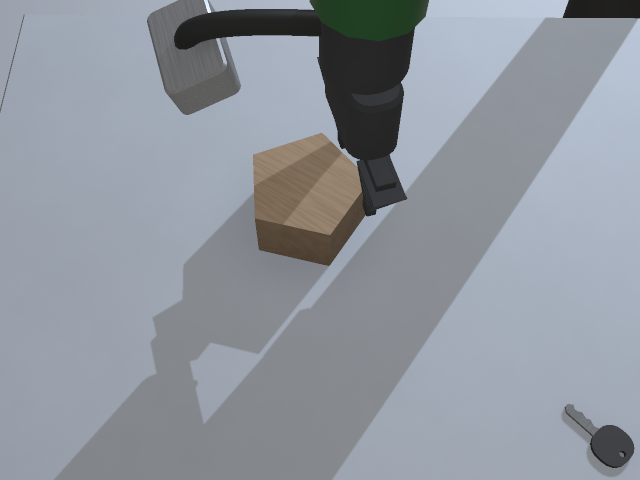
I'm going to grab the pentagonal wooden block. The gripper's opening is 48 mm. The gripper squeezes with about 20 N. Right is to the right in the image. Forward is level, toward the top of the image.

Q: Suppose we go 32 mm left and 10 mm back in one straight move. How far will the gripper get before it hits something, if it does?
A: About 4 mm
